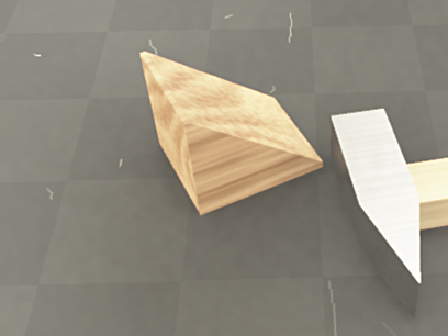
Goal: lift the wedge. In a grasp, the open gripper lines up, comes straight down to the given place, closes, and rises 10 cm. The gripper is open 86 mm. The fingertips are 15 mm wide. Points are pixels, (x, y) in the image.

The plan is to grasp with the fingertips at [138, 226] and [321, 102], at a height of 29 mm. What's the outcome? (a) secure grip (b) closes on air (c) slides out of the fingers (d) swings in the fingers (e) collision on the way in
c
